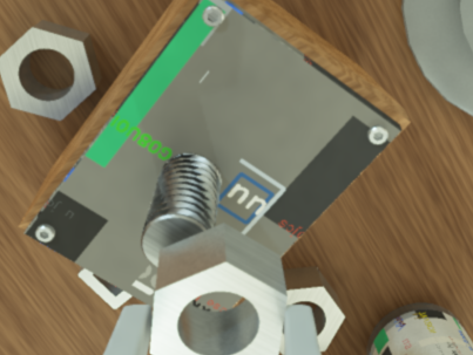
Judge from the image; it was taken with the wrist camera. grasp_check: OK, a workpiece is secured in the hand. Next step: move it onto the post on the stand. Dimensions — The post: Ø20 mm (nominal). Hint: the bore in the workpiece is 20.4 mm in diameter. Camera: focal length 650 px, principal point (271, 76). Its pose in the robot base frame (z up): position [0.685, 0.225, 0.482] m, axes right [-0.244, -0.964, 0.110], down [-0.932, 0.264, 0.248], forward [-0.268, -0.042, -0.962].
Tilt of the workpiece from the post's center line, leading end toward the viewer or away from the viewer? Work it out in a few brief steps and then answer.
If it were straight, the workpiece would be seen about 40° from end-on
It's seen about 38° from end-on
Its back end leans 40 - 38 = 2° toward the viewer, so its leading end points away from the viewer
So: Away
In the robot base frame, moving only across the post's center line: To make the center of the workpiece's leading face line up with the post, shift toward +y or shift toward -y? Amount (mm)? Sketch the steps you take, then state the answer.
Move to the right ≈ -12.5 mm, along [-0.41, -0.91, 0.08]
Move away from the viewer ≈ -6.6 mm, along [-0.91, 0.39, -0.16]
y: -12.5 × -0.91 + -6.6 × 0.39 = 8.8 mm
So: +y, 8.8 mm
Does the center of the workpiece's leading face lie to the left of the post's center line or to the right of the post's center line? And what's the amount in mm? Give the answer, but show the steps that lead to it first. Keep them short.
Leading end at (217, 280), post at (176, 245)
Gap along the axis ≈ 3.9 mm
Pushed straight on, it lands at (218, 271)
Its miss has a component of 46.0 px to the right
Scale that way ≈ 3.67 px/mm
Offset = 46.0 / 3.67 = 12.5 mm
So: Right, 12.5 mm
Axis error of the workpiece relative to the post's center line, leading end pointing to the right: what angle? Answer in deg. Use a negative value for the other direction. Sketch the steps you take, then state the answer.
Leading end at (217, 280)
10 mm back along its center line: (218, 305)
If it were straight, that would be at (214, 307)
The difference has a component of 3.4 px to the right
At about 3.91 px/mm, that's 3.4 / 3.91 = 0.9 mm
Its back end leans asin(0.9 / 10) = 5° that way, so its leading end points to the left
So: -5
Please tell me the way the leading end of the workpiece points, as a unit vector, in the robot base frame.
[0.10, -0.04, -0.99]
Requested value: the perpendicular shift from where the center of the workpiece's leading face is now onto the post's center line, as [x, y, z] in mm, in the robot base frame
[11.1, 8.8, 0.0]
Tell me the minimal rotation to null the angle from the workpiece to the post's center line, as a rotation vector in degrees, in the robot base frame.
[-6, -1, -1]
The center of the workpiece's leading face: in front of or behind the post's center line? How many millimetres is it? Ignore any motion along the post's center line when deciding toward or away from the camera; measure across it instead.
Behind, 6.6 mm
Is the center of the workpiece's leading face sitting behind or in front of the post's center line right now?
Behind
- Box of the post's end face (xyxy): [142, 217, 209, 272]
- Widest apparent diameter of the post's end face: 67 px
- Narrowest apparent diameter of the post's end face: 54 px
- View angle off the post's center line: 38°
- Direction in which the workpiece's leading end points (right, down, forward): [-0.09, -0.35, 0.93]
